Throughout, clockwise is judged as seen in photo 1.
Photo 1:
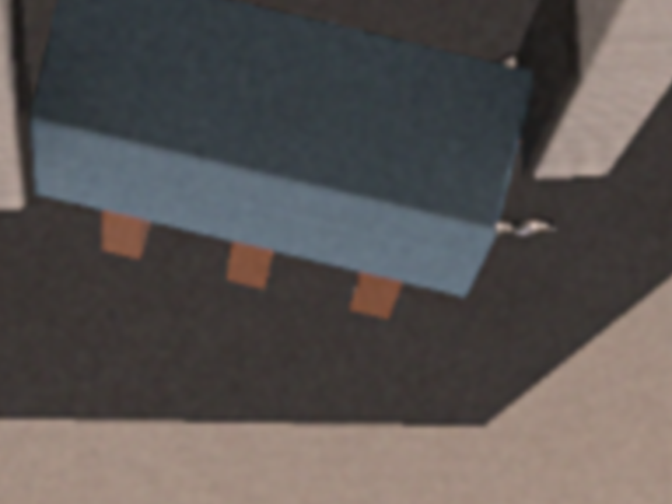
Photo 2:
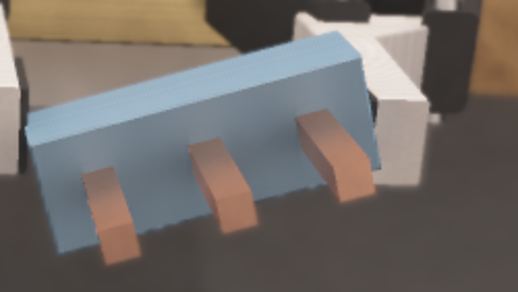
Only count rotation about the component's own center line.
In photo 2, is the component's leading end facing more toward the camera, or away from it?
toward
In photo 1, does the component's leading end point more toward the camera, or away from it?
away
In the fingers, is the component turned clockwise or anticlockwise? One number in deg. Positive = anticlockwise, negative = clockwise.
-17
